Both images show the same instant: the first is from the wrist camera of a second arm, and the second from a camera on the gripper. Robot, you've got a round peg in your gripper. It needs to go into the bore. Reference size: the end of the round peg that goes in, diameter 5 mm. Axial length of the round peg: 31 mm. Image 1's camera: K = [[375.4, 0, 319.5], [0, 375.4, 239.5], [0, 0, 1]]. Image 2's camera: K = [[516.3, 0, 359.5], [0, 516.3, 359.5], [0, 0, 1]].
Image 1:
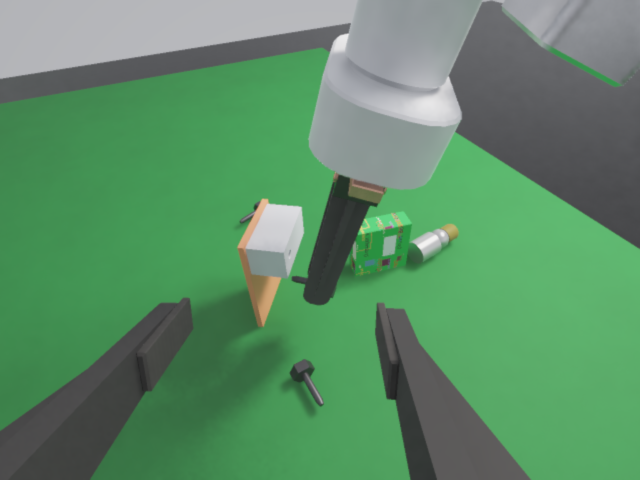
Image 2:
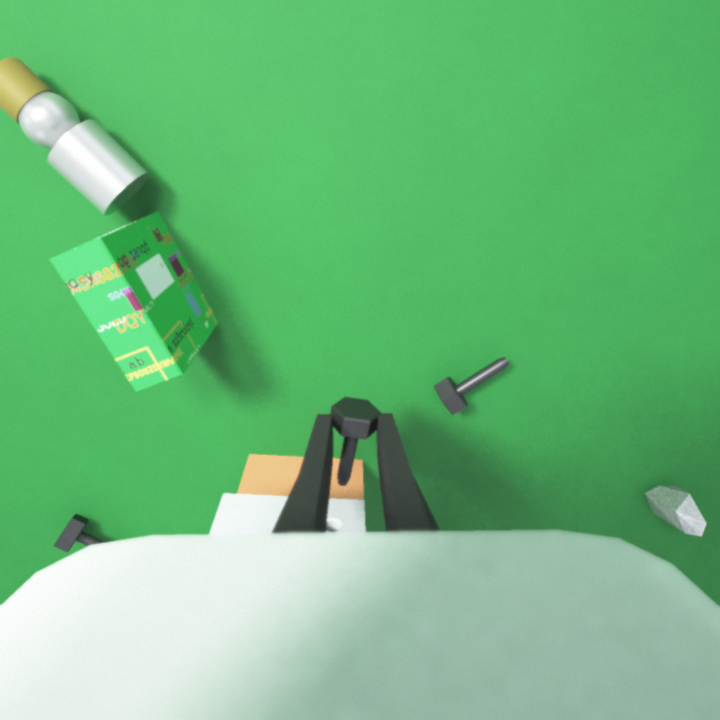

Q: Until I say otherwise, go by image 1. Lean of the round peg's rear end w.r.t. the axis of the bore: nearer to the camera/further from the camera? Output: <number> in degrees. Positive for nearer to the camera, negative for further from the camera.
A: 4
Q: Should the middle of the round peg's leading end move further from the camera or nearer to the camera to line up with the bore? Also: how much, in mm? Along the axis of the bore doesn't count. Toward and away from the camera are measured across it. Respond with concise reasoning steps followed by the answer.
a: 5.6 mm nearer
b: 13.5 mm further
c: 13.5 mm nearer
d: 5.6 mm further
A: Image 1: tip at (292, 278), bore at (289, 254)
Image 2: tip at (342, 483), bore at (332, 525)
Let g be the gap along the axis, d the offset away from image 1's camera, and s the offset downward in image 1
s ≈ 16.3 mm
In image 1 it looks 3.5 mm out along the axis: 0.97 g + 0.25 d - 0.01 s = 3.5
In image 2 it looks 2.7 mm across the axis (right is positive): -0.68 d + 0.73 s = 2.7
Solving: g = 0.3 mm, d = 13.5 mm
Final answer: c
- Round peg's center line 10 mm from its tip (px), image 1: (305, 281)
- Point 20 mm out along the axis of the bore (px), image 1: (318, 257)
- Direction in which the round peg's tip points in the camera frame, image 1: [-0.96, -0.17, 0.24]
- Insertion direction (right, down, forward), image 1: [-0.98, -0.10, 0.17]
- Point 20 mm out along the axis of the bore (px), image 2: (335, 474)
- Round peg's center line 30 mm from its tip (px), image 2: (356, 411)
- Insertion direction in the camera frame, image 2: [-0.07, 0.91, 0.42]
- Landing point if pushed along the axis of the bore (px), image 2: (342, 483)
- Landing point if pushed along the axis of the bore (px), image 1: (291, 278)
